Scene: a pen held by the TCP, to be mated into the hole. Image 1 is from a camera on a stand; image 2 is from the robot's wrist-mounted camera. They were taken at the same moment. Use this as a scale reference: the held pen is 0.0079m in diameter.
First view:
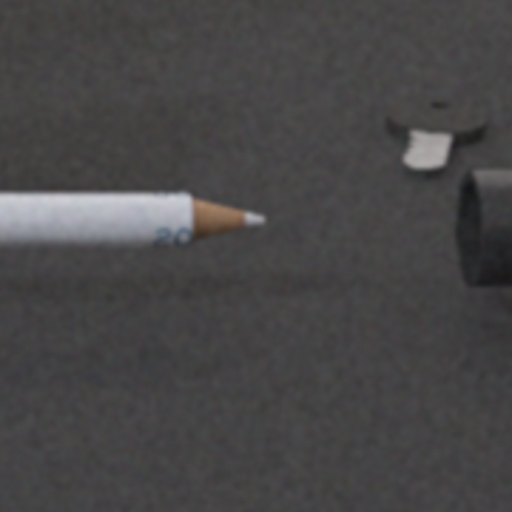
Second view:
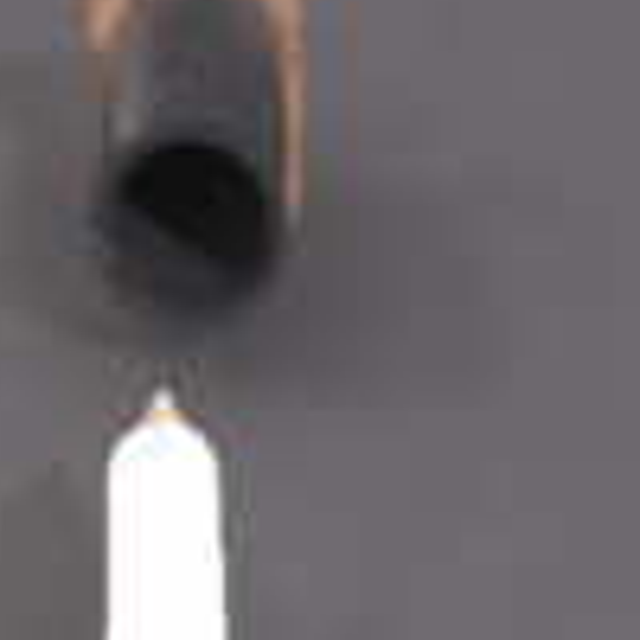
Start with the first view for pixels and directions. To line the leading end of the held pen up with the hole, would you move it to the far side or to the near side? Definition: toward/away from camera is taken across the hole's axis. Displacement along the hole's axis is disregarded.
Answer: near side
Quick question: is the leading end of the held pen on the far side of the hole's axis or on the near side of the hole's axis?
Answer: far side
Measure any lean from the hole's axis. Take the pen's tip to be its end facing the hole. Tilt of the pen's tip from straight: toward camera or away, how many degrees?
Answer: Away, 3°
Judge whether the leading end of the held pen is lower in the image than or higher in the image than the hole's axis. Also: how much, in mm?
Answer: higher, 1 mm
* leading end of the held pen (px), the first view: (264,220)
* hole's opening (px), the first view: (469,228)
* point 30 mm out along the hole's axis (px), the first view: (280,229)
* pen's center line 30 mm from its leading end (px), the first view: (70,221)
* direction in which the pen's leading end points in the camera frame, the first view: [0.98, 0.01, 0.21]
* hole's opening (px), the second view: (190,230)
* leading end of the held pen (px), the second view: (162,399)
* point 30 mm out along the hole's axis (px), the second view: (182,395)
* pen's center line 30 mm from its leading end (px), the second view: (166,607)
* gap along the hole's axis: 32 mm
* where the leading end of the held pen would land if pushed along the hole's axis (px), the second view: (173,219)
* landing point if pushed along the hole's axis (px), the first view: (467,219)
